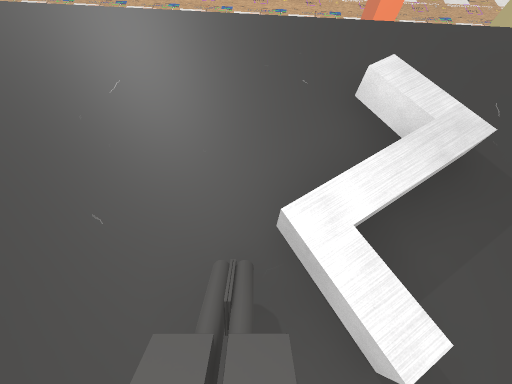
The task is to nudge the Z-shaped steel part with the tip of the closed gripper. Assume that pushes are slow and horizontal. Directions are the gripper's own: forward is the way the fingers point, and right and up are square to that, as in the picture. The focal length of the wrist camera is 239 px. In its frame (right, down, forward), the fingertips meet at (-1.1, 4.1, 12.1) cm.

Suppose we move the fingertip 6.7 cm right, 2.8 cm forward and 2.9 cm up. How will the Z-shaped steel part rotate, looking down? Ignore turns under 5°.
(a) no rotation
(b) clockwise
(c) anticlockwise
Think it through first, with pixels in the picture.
The push goes from (233, 273) to (351, 201).
In the picture, it goes mostly right.
The center of mass is at (387, 177).
The push's line passes through the center of mass.
Pushing right, through the center of mass, slides it with almost no turn.
Answer: a

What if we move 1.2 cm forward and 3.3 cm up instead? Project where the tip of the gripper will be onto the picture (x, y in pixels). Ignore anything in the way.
(234, 203)
